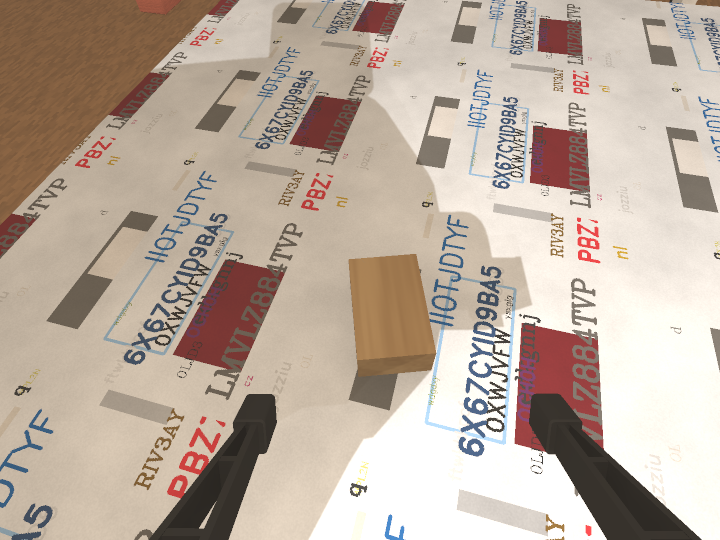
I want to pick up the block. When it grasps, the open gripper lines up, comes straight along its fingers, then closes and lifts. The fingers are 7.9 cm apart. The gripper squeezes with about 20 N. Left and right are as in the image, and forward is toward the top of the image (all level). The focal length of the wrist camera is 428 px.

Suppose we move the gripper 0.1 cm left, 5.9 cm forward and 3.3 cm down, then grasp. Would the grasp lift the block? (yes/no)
yes

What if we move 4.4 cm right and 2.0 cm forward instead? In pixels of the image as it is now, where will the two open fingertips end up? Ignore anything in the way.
(412, 348) and (648, 348)

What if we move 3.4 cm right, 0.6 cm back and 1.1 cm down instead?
(383, 436) and (628, 436)
